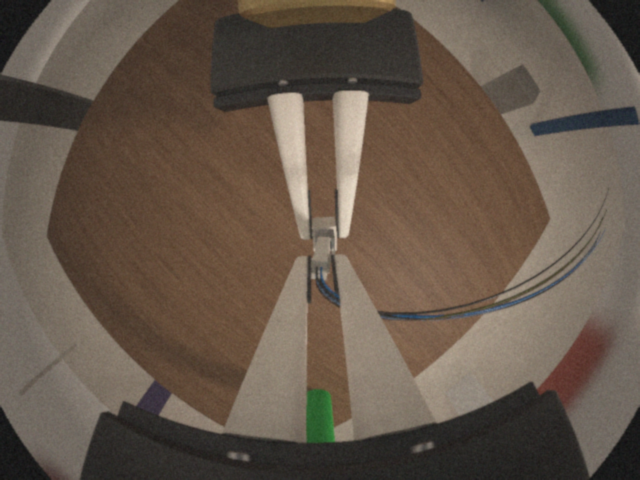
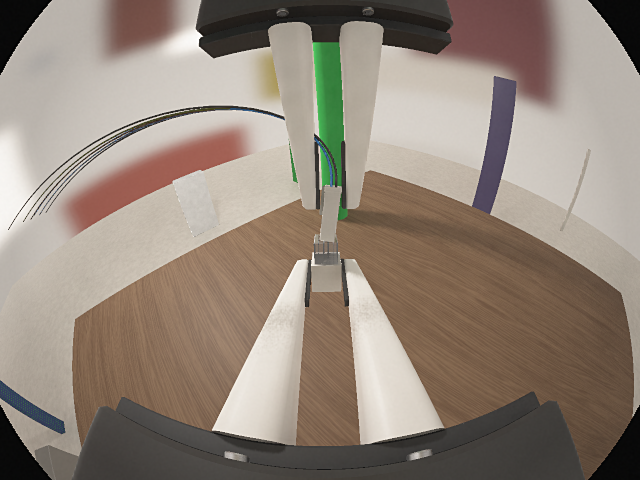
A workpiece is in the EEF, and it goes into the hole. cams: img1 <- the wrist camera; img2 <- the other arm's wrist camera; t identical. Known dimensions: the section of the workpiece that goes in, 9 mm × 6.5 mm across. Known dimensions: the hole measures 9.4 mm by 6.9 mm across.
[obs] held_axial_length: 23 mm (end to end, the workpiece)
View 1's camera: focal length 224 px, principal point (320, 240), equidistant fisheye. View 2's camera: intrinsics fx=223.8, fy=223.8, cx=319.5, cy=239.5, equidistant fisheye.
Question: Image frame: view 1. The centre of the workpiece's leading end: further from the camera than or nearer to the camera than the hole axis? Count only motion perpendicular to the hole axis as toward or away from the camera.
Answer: nearer
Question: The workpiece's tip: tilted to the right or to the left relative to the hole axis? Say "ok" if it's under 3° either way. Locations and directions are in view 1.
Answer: right
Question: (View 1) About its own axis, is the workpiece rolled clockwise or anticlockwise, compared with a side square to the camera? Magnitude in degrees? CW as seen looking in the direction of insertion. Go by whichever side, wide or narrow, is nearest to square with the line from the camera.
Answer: anticlockwise, 7°
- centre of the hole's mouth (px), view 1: (325, 248)
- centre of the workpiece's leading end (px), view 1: (323, 243)
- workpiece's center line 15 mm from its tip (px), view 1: (320, 260)
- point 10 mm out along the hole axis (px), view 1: (326, 259)
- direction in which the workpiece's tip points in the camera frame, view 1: [0.11, -0.50, 0.86]
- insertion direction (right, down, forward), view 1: [-0.02, -0.49, 0.87]
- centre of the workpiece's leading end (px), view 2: (327, 238)
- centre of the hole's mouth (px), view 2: (325, 238)
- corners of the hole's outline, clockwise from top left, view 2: (318, 235), (332, 234), (333, 241), (318, 241)
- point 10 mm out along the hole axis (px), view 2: (325, 217)
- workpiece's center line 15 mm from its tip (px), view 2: (331, 205)
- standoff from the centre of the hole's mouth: 1.0 mm
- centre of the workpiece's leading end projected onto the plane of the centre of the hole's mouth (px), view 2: (327, 240)
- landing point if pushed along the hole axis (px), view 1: (323, 242)
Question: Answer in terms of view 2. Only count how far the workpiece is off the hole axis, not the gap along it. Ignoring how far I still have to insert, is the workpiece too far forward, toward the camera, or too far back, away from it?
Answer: It's too far forward.
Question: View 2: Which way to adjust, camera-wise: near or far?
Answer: Far.
